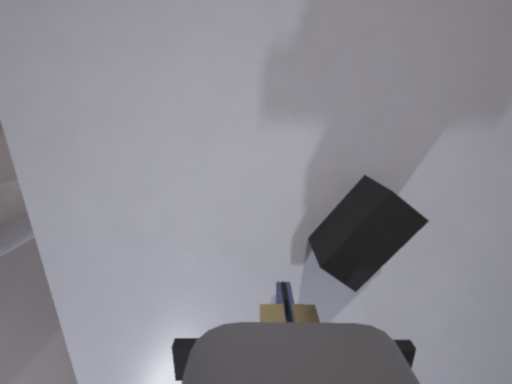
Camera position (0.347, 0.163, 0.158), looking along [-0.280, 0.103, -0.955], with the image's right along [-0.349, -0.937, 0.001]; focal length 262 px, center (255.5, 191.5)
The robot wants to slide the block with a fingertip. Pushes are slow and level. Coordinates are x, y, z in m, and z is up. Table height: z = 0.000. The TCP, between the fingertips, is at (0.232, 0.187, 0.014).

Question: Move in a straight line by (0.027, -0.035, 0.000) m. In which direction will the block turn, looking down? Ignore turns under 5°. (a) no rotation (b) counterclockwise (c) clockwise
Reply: c

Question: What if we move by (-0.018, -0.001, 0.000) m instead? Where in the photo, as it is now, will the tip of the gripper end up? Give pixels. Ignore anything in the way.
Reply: (292, 315)

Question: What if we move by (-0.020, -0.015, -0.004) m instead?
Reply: (312, 307)

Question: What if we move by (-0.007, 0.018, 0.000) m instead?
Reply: (260, 310)

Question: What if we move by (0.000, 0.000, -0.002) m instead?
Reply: (282, 292)

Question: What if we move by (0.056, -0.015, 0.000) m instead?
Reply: (276, 212)
